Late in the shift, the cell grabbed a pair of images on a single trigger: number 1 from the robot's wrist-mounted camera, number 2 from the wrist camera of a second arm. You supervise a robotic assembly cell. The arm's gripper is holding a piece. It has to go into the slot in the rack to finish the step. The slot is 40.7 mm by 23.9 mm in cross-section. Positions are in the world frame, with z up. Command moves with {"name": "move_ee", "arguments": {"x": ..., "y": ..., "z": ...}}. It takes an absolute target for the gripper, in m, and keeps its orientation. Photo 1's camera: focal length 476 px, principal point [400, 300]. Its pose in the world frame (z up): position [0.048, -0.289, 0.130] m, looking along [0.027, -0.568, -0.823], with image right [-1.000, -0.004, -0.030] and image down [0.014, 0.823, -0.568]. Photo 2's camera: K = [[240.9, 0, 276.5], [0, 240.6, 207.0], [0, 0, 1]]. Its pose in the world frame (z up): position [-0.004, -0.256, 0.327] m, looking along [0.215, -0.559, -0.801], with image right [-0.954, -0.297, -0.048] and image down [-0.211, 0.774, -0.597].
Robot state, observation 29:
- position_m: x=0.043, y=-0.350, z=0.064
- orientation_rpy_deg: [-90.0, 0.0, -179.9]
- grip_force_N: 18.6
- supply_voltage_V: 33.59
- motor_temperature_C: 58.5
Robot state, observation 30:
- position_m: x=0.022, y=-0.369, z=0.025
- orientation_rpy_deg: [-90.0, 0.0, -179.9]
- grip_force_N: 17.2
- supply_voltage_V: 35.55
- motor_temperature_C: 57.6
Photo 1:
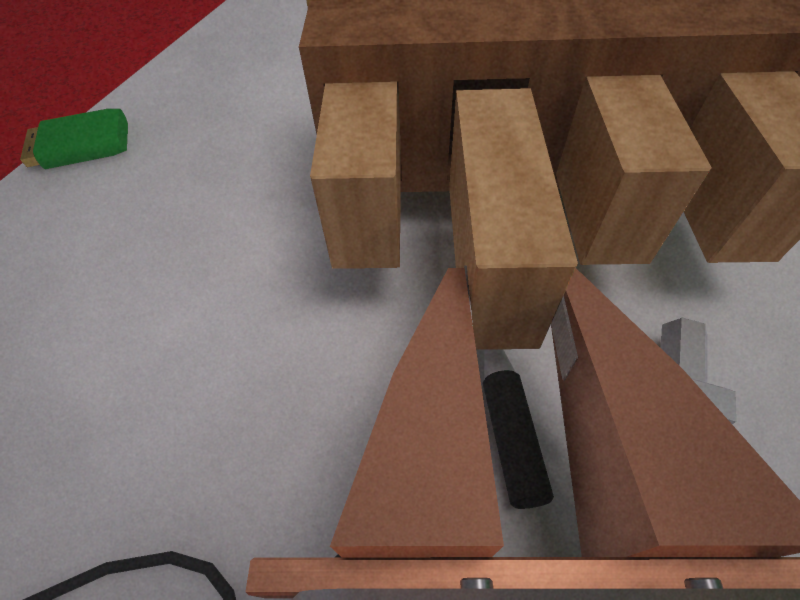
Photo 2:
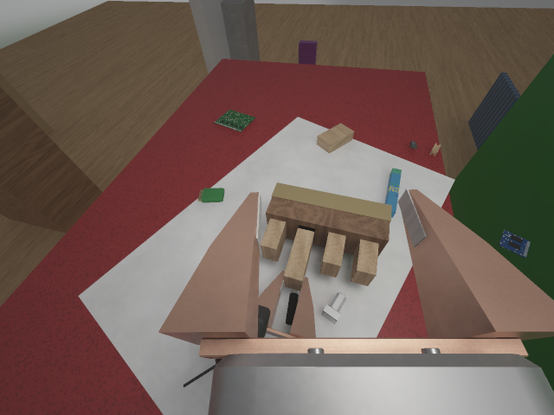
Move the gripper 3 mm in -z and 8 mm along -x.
{"name": "move_ee", "arguments": {"x": 0.014, "y": -0.369, "z": 0.022}}
